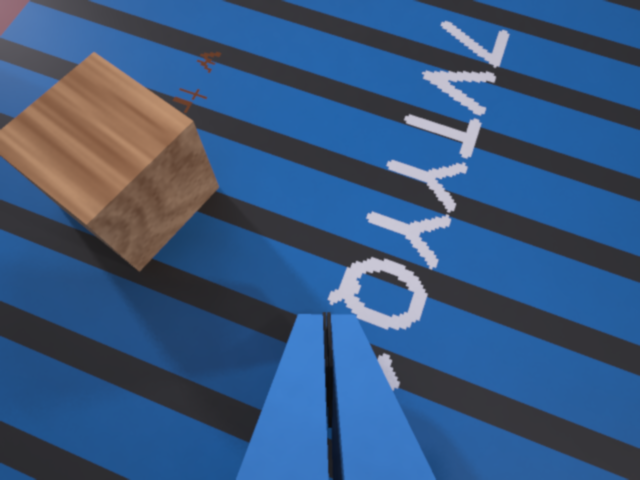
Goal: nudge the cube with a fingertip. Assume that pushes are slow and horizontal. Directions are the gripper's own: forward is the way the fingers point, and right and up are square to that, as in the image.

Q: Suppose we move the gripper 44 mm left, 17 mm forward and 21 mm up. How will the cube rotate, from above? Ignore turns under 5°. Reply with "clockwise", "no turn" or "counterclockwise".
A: clockwise
